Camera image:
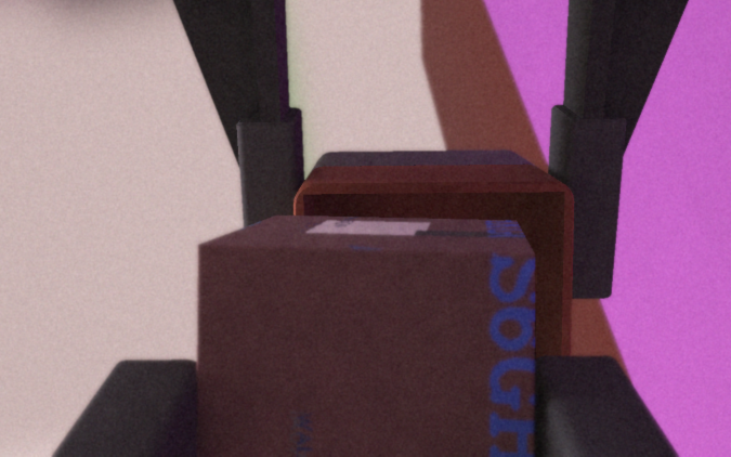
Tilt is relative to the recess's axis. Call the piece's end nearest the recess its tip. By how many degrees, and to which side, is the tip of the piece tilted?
7.4° to the right
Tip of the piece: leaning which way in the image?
Right
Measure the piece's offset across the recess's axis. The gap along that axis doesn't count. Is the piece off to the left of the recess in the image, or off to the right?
It's off to the left.
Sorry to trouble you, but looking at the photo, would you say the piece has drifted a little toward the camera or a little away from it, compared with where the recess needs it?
toward
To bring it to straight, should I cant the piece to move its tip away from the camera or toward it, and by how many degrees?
Tip toward the camera, 7.8°
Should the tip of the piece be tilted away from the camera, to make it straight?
No
